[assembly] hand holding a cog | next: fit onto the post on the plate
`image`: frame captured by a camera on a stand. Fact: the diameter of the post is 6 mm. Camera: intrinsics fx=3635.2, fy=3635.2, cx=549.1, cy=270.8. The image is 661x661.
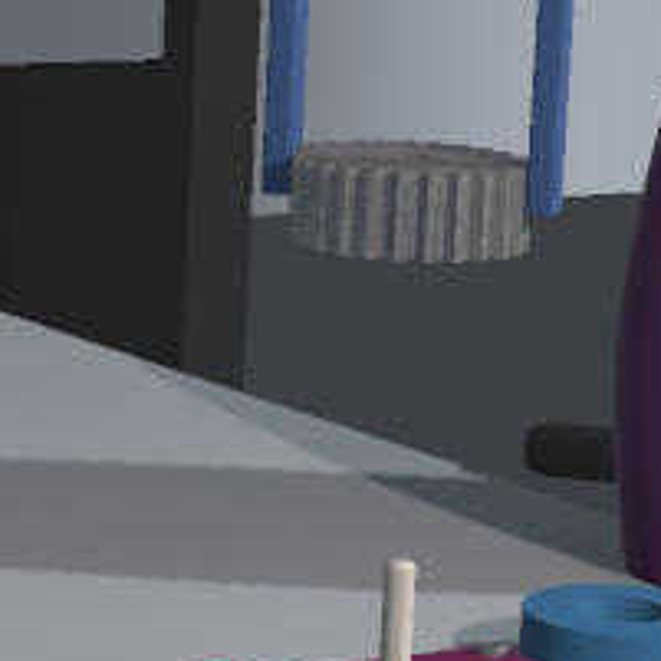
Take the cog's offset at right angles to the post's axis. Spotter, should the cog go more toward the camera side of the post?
Yes
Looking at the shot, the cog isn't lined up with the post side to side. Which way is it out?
Left
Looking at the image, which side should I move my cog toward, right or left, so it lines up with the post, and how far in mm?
Right, 1.7 mm
